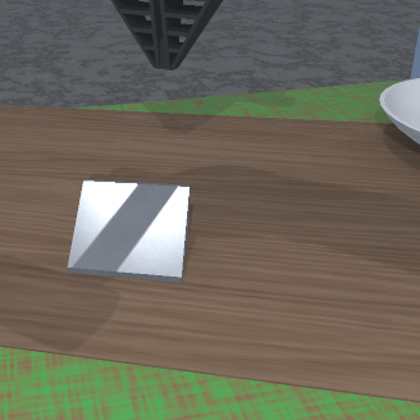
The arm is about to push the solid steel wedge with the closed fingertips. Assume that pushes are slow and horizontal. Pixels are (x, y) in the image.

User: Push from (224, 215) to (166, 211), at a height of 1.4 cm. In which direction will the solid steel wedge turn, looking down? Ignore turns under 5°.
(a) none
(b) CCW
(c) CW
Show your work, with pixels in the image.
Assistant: In the image, it goes mostly left.
The center of mass is at (132, 229). Projected to the push's height, it's at (131, 223).
The push's line passes above the center of mass.
Pushing left, above the center of mass, turns it counterclockwise.
Answer: b
